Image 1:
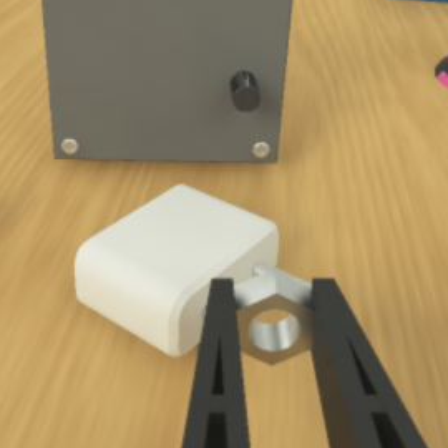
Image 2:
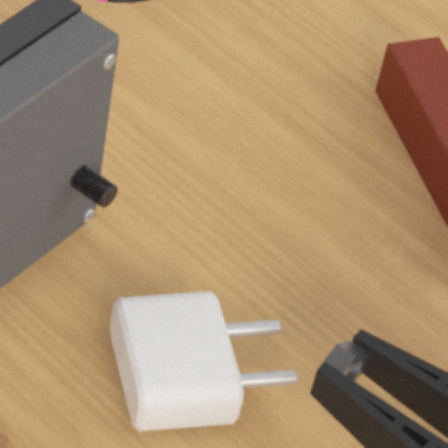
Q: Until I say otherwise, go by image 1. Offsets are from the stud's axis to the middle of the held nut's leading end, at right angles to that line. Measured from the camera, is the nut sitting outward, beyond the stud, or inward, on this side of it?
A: Outward
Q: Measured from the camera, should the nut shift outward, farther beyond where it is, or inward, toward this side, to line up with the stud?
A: Inward
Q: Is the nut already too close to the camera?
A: No
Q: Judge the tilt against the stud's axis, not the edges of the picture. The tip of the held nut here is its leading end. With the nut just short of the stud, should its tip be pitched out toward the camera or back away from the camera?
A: Out toward the camera
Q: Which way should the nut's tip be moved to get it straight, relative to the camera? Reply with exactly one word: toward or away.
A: toward
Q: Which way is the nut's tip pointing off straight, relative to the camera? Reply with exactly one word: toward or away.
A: away
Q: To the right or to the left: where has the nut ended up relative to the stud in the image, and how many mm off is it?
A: To the left, 2 mm
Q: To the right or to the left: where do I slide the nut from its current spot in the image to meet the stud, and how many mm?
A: To the right, 2 mm
